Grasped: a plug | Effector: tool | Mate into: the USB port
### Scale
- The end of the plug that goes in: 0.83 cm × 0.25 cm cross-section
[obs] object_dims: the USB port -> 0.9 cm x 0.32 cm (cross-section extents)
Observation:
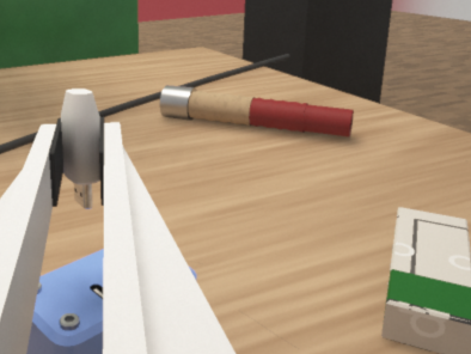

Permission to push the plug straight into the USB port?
Not yet. Tilt the plug's top 6 degrees toward the viewer, pivoting on its lower end. Turn it 13 degrees anticlockwise, as seen from its top. Move the plug 3.9 mm to the right and 5.4 mm toward the viewer. Then slide it straight in.
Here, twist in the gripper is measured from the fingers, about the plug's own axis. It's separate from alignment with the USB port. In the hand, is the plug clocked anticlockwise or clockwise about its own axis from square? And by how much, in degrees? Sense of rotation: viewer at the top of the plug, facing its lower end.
24 degrees anticlockwise
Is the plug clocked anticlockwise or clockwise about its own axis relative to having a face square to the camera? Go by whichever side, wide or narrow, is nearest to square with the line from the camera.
Anticlockwise
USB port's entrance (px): [102, 292]
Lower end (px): [83, 204]
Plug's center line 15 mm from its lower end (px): [81, 146]
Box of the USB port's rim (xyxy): [89, 284, 115, 302]
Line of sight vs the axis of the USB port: 54 degrees
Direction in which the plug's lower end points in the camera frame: [0.03, 0.98, 0.19]
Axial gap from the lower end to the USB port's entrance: 22.7 mm
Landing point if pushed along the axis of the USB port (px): [86, 281]
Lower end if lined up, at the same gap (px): [99, 213]
